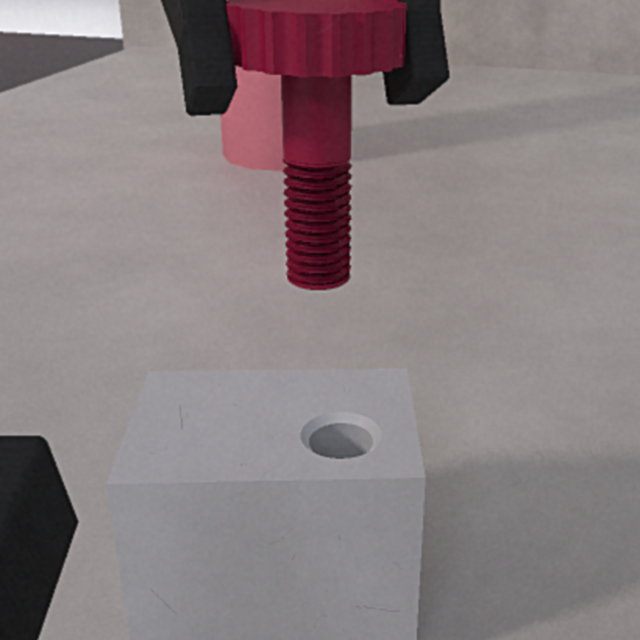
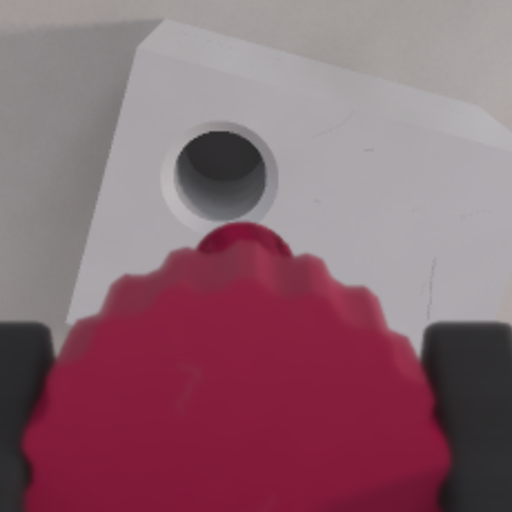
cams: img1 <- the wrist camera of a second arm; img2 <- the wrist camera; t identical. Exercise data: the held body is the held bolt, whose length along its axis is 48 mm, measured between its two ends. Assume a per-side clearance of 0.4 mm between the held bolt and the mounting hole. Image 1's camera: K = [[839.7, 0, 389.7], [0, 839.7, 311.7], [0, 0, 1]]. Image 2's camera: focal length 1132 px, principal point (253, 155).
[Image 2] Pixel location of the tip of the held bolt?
(242, 272)
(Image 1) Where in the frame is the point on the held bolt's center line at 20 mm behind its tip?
(317, 171)
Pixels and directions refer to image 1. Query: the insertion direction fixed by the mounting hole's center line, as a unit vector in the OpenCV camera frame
[-0.03, 0.90, 0.44]
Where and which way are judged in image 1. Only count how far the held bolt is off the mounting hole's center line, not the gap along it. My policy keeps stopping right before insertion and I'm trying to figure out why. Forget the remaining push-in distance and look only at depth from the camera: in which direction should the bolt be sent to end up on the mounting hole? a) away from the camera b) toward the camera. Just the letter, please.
b
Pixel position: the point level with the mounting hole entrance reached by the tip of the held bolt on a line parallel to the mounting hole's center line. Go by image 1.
(320, 429)
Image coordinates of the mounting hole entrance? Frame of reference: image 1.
(341, 434)
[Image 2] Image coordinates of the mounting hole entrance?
(219, 179)
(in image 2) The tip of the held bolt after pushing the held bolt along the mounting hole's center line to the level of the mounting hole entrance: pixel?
(244, 199)
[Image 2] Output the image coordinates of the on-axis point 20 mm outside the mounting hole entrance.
(214, 215)
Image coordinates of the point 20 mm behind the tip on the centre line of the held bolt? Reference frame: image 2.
(240, 337)
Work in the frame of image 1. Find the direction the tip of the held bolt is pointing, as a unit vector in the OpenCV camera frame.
[-0.03, 0.90, 0.44]
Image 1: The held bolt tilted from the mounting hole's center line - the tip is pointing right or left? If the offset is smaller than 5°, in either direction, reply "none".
none
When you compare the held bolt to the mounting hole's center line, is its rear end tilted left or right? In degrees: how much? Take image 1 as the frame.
0°
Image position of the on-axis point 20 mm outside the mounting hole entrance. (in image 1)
(341, 345)
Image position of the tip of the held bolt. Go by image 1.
(318, 277)
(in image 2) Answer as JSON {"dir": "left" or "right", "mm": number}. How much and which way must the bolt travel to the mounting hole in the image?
{"dir": "left", "mm": 3.4}
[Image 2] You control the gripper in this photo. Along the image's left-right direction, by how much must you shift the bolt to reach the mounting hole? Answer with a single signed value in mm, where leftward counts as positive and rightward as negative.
+3.4 mm
